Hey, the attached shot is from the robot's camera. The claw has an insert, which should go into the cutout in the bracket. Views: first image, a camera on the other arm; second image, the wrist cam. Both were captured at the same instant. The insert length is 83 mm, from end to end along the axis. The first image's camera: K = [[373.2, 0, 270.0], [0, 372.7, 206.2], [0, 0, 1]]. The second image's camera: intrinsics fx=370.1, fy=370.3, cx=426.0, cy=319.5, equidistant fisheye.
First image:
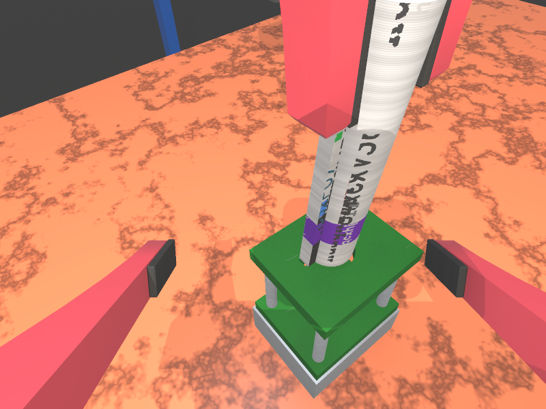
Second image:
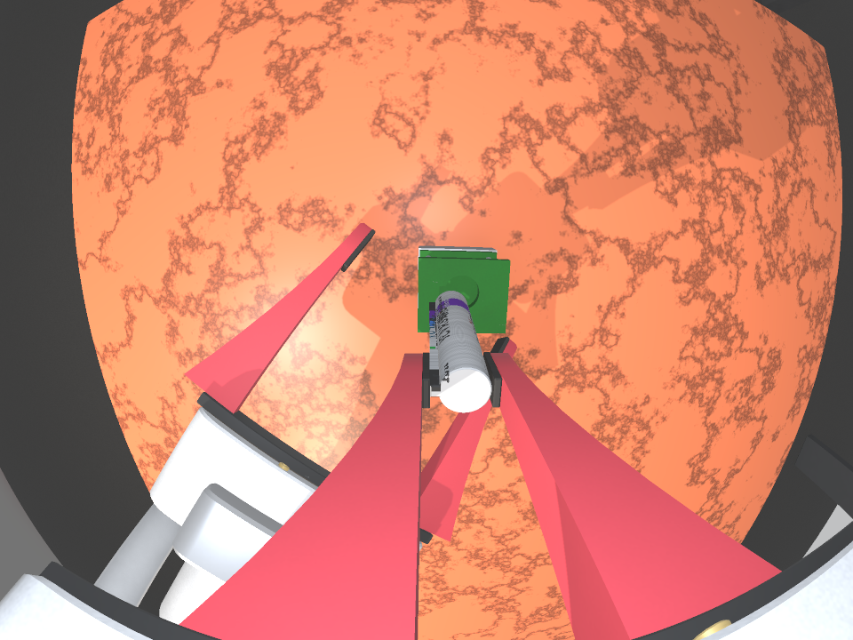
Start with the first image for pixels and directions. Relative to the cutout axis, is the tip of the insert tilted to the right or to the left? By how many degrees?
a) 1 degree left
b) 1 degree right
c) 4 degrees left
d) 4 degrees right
c
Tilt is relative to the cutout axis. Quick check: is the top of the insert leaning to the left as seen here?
No.
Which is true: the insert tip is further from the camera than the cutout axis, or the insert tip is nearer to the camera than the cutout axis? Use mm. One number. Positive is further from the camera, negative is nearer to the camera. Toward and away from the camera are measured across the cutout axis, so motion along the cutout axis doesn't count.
-8.0
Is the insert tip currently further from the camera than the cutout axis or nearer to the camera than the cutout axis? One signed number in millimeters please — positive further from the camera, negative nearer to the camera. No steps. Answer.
-8.0
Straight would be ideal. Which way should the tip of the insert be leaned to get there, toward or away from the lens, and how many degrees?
Toward the lens, 3°
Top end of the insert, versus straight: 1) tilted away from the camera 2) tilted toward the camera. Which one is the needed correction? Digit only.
1
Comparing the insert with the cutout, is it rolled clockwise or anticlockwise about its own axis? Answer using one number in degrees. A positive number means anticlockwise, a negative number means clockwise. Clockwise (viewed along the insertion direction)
1
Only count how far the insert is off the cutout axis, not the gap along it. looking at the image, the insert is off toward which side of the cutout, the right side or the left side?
the left side
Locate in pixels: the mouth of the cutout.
(329, 248)
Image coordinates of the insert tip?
(328, 245)
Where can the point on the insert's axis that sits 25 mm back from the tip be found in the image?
(340, 198)
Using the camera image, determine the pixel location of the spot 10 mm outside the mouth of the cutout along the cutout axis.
(331, 231)
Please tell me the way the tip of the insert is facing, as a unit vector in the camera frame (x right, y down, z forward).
[-0.02, 0.62, 0.78]
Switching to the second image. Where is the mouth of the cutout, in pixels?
(461, 292)
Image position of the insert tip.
(450, 306)
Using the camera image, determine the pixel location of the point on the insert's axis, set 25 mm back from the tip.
(454, 323)
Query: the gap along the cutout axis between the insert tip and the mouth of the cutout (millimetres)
12.4
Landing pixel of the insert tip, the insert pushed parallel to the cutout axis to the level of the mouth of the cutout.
(449, 300)
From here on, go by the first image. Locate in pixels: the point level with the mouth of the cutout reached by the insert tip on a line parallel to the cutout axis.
(325, 265)
